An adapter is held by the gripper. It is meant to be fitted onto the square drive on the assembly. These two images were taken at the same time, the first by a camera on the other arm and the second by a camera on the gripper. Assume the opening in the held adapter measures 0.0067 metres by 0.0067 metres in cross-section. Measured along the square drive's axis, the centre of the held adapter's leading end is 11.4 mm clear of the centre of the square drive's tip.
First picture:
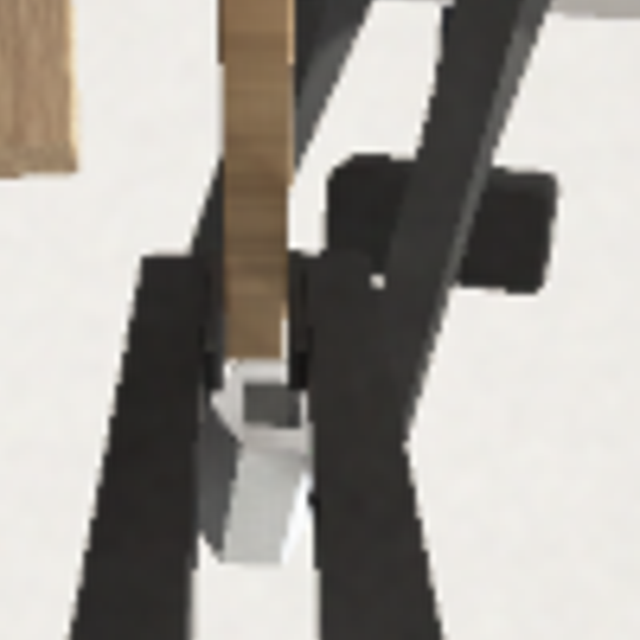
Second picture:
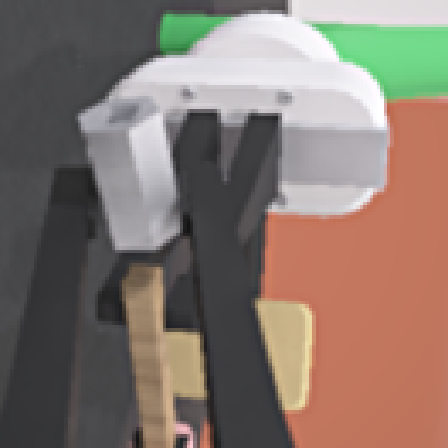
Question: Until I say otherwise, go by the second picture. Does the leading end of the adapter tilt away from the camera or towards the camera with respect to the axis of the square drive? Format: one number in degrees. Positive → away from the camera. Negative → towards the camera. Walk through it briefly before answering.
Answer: If it were straight, the adapter would be seen about 54° from end-on
It's seen about 58° from end-on
Its tail end leans 58 - 54 = 4° away from the camera, so its leading end points towards the camera
=> -4
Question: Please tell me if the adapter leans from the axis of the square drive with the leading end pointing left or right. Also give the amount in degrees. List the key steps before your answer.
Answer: Leading end at [145, 229]
20 mm back along its center line: [123, 134]
If it were straight, that would be at [135, 135]
The difference has a component of 11.9 px left
At about 5.73 px/mm, that's 11.9 / 5.73 = 2.1 mm
Its tail end leans asin(2.1 / 20) = 6° that way, so its leading end points right
=> Right, 6°
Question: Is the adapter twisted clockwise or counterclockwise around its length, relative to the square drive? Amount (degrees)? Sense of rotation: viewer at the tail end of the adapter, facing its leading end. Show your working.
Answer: Across its leading end, its midline runs from [110, 229] to [182, 229]
Matched to the square drive, that would run from [110, 230] to [182, 228]
So it's rolled about 1° clockwise
=> Clockwise, 1°
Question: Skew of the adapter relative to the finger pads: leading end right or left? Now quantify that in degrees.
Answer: Right, 11°
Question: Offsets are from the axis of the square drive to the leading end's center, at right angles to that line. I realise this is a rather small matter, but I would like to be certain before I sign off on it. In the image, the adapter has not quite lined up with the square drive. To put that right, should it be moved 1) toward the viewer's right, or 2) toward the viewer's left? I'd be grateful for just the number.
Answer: 2
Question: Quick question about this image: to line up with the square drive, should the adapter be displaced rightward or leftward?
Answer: It should be displaced leftward.
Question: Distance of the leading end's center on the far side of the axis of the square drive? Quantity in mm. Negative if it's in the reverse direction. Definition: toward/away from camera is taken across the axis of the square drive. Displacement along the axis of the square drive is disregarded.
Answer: -0.9
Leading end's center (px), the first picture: [272, 404]
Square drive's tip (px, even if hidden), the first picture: [255, 343]
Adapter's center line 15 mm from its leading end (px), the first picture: [257, 479]
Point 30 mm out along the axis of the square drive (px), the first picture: [255, 496]
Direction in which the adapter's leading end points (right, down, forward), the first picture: [0.12, -0.67, -0.74]
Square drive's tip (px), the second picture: [141, 274]
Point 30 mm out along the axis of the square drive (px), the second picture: [126, 141]
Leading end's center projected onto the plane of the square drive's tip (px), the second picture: [150, 276]
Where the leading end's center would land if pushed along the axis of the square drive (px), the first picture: [273, 340]
